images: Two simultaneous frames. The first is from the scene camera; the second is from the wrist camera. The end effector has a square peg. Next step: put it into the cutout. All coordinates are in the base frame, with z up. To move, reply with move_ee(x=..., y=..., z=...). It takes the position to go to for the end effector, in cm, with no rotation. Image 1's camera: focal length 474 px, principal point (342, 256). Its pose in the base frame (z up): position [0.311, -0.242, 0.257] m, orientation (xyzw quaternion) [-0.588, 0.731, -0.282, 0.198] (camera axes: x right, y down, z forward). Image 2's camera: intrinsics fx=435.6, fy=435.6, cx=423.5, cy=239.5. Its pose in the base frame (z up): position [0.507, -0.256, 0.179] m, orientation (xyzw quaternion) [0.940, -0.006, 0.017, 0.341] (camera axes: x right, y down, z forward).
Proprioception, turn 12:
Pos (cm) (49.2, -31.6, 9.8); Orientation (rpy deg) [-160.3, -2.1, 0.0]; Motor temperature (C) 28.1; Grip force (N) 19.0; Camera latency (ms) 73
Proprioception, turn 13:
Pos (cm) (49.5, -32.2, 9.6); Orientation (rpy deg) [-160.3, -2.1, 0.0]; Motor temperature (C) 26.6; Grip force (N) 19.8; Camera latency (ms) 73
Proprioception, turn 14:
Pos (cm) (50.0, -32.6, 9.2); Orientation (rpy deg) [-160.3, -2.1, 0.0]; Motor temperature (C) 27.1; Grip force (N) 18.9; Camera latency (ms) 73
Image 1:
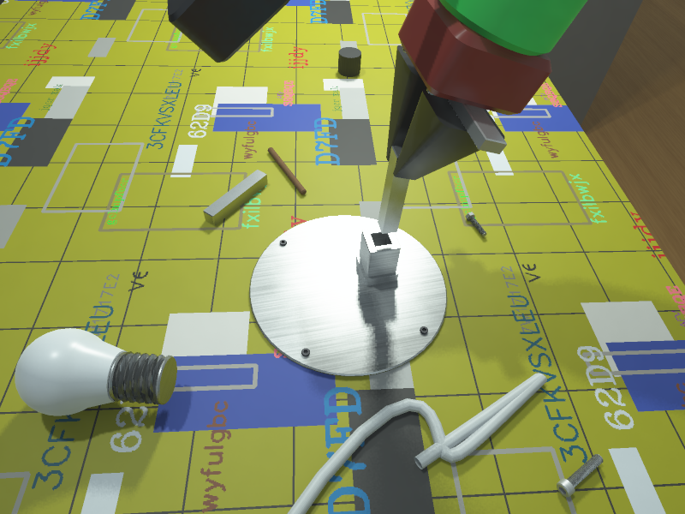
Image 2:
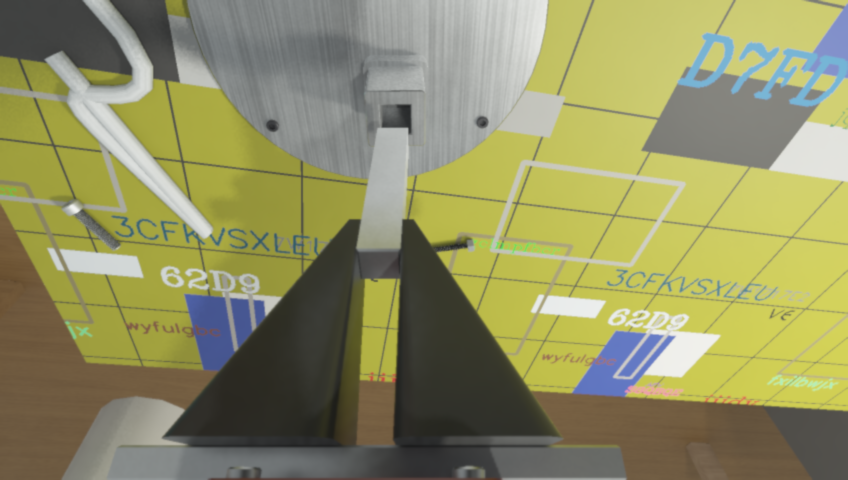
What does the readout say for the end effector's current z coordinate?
9.2

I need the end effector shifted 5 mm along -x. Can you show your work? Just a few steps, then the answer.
Now at (50.0, -32.6, 9.2)
Move by (-0.5, 0.0, 0.0)
x: 50.0 - 0.5 = 49.5
y: -32.6 + 0.0 = -32.6
z: 9.2 + 0.0 = 9.2
Final answer: move_ee(x=49.5, y=-32.6, z=9.2)

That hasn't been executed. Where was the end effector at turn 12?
(49.2, -31.6, 9.8)

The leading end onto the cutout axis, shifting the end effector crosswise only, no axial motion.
move_ee(x=50.1, y=-32.3, z=9.2)
